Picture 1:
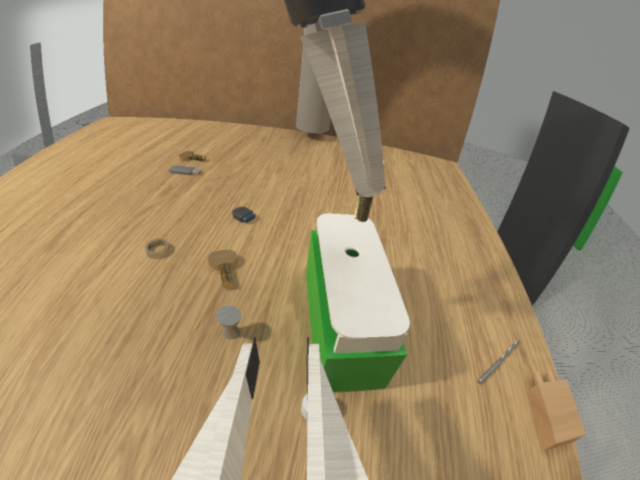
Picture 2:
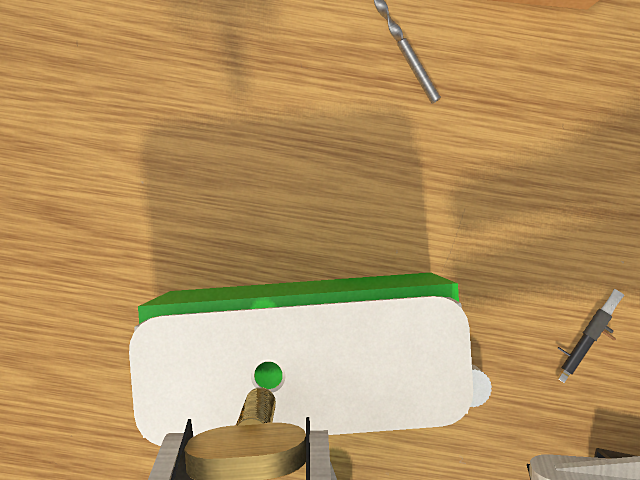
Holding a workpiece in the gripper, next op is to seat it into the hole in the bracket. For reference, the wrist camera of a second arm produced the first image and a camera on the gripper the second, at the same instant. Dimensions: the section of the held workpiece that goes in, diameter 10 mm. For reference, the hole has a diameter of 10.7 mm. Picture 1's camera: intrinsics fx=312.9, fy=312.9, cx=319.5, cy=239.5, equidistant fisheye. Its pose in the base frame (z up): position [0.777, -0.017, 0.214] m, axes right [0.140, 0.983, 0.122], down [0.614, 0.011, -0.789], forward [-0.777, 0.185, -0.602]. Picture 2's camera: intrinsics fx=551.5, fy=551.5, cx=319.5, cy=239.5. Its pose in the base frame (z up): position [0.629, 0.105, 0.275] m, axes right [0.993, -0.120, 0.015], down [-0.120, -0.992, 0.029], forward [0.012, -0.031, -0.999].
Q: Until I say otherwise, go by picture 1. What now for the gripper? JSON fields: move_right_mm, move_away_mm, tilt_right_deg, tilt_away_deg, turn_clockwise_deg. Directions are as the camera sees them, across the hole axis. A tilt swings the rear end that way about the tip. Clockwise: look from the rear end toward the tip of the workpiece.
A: {"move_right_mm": 0.0, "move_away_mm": 0.0, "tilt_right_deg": 0, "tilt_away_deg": 0, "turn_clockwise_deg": 0}
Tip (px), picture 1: [360, 218]
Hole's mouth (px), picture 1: [353, 251]
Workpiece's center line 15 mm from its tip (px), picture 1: [365, 199]
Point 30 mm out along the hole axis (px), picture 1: [361, 218]
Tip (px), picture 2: [260, 402]
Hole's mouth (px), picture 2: [268, 376]
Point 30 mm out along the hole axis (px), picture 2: [260, 402]
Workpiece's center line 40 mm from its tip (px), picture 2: [245, 454]
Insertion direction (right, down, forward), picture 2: [-0.02, -0.03, 1.00]
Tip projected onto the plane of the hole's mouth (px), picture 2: [268, 376]
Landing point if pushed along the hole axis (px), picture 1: [353, 251]
